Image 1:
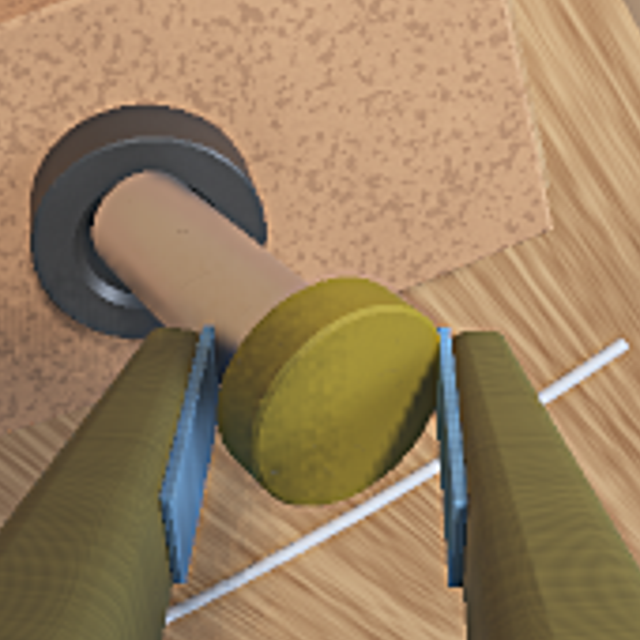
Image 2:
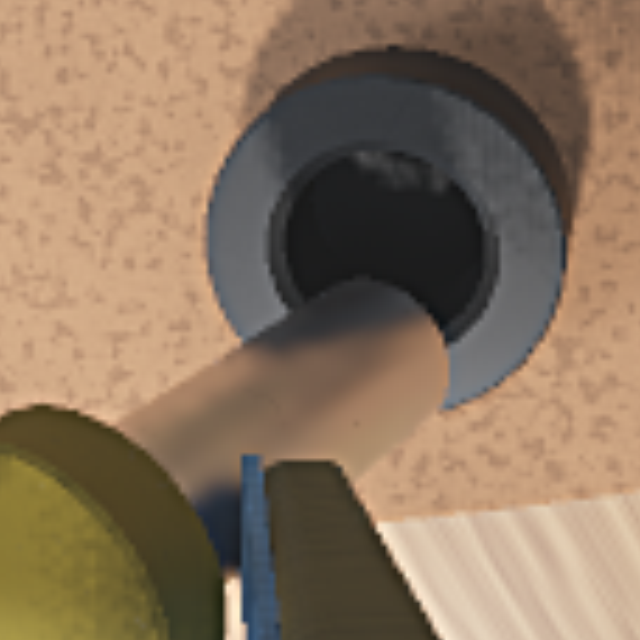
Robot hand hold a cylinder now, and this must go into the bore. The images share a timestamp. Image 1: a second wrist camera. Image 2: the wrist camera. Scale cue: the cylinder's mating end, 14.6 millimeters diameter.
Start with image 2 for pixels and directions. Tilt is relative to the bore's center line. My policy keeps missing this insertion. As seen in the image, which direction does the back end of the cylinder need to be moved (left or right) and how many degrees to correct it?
Right, 18.9 degrees
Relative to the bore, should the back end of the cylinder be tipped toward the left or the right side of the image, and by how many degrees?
Toward the right side, 18.9 degrees
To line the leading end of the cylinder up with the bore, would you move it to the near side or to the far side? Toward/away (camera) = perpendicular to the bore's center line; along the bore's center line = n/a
near side
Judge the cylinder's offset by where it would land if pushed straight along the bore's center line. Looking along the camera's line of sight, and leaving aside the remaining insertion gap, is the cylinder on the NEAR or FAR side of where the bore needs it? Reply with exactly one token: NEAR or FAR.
FAR
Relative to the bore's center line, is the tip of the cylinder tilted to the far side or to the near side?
near side
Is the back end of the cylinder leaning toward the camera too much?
No
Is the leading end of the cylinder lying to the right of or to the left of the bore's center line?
right
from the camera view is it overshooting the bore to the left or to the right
to the right
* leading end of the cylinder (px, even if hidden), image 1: (137, 217)
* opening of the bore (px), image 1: (150, 245)
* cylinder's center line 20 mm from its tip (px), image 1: (212, 286)
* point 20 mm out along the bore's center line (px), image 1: (168, 331)
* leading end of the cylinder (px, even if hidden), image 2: (386, 348)
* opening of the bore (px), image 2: (381, 254)
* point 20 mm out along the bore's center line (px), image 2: (341, 342)
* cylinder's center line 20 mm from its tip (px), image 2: (261, 439)
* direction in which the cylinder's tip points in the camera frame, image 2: [0.60, -0.20, 0.77]
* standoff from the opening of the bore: 4 mm
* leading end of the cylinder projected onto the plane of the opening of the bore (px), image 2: (393, 330)
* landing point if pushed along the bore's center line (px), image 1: (134, 201)
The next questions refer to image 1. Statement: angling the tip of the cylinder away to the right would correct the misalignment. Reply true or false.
true
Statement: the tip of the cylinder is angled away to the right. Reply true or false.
false
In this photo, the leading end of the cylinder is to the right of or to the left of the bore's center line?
left
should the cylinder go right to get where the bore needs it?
yes
